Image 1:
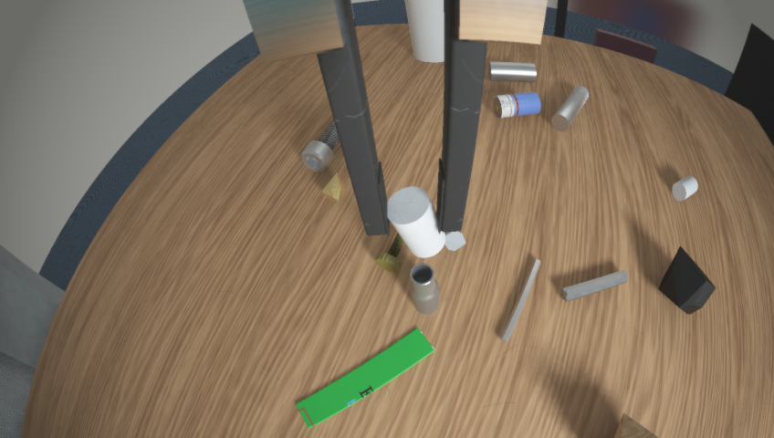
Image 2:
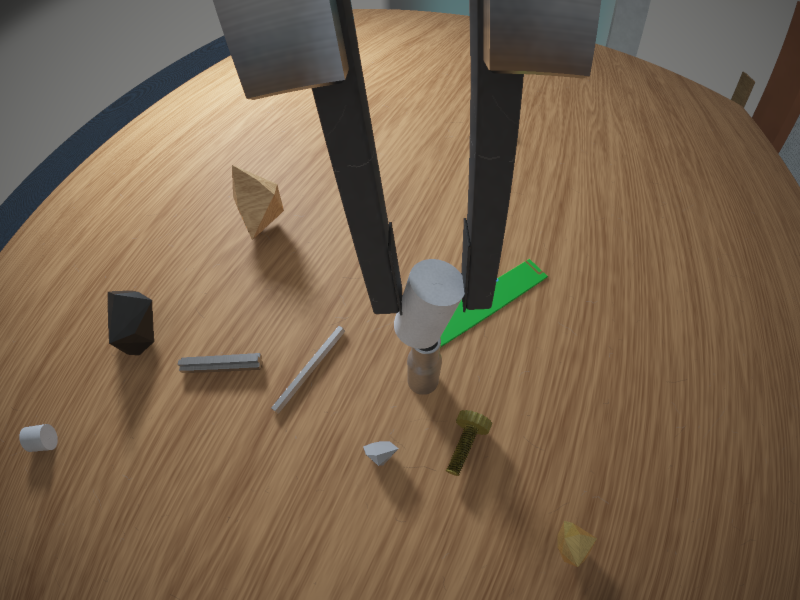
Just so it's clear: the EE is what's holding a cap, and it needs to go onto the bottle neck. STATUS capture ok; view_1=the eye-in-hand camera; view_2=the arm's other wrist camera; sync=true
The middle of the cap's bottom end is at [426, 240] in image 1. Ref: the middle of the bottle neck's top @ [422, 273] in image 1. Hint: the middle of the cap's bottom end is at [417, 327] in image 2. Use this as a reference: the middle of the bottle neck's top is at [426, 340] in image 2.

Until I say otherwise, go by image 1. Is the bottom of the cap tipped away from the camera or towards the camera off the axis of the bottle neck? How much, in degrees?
towards, 1°
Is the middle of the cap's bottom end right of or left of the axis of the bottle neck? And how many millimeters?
right, 5.0 mm
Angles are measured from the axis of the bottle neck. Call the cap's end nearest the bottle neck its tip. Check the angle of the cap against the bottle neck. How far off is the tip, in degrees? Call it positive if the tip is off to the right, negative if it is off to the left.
+12°
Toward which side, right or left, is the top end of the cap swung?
left
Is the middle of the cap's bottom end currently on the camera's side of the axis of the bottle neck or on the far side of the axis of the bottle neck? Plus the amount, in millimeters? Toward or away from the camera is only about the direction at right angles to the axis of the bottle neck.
far side, 6.6 mm
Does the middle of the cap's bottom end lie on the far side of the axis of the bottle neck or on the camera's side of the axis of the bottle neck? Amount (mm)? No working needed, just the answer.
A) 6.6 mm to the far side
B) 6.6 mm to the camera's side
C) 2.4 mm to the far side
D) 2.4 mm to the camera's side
A
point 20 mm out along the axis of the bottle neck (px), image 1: [419, 257]
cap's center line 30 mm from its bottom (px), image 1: [407, 206]
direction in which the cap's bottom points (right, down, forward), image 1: [0.37, 0.53, 0.76]
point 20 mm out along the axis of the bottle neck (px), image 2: [428, 318]
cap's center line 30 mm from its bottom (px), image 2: [437, 283]
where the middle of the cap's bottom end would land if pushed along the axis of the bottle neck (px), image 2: [416, 353]
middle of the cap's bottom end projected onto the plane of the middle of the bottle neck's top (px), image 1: [429, 262]
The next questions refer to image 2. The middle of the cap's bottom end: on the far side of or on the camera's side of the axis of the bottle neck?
camera's side
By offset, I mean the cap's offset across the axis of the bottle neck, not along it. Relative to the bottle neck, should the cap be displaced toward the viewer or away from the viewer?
Away from the viewer
